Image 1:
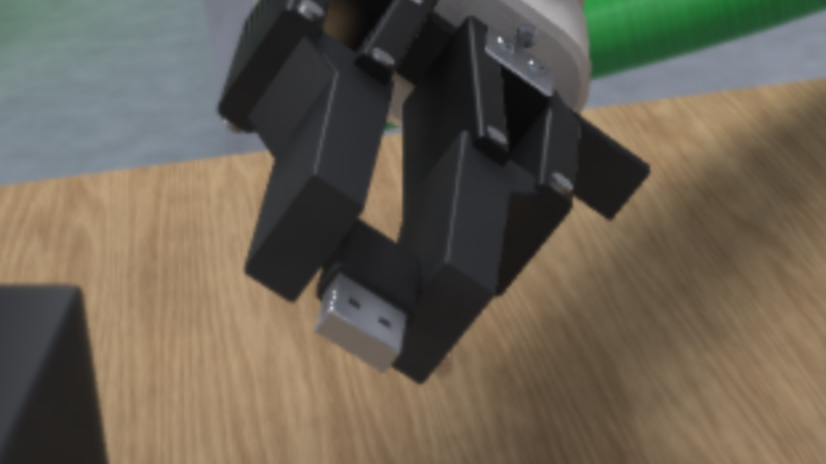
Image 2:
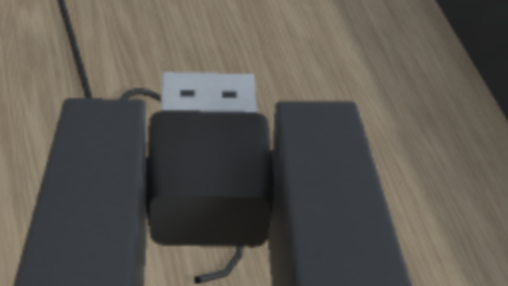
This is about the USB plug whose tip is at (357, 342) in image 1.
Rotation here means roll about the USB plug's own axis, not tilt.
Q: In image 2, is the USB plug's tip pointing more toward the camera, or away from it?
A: away
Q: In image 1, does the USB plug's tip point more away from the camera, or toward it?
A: toward
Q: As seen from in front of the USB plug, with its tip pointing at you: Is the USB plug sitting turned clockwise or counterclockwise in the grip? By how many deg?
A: counterclockwise, 0.7°
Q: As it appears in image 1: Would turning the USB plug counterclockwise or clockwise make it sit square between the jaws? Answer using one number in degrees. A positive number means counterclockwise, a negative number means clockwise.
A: -0.7
